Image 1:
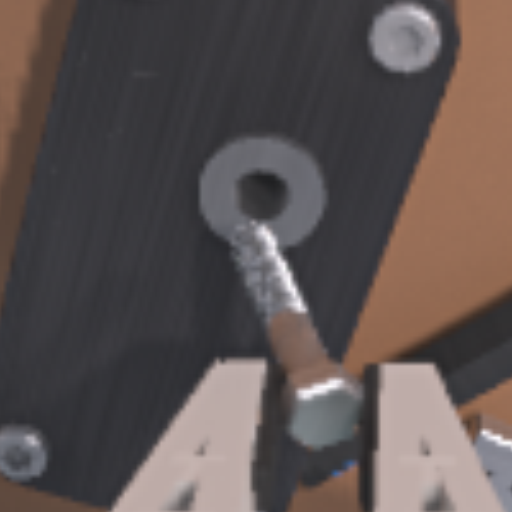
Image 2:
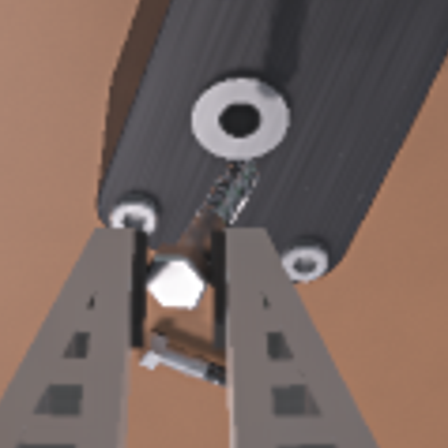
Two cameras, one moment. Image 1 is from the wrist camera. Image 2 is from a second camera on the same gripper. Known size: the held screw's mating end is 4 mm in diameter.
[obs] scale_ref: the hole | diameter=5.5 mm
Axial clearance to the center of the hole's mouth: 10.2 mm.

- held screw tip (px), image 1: (250,240)
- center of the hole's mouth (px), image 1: (261,195)
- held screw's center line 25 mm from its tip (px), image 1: (327,418)
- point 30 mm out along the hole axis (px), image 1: (229,370)
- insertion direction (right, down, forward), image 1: [0.00, -0.47, 0.88]
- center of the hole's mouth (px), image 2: (240,120)
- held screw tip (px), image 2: (243,171)
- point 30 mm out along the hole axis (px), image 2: (250,273)
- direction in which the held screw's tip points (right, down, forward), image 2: [0.32, -0.28, 0.91]
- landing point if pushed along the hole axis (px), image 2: (240,125)
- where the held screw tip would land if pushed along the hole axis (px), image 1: (260,188)

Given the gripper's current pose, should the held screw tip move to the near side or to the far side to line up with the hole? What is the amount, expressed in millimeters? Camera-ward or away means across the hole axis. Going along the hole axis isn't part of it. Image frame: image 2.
near side, 0.8 mm

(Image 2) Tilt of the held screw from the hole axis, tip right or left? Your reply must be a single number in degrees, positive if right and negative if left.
18

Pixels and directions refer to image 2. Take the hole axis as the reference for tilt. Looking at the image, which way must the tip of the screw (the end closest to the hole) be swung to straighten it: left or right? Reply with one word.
left

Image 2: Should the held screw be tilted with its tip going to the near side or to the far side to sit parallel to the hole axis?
near side
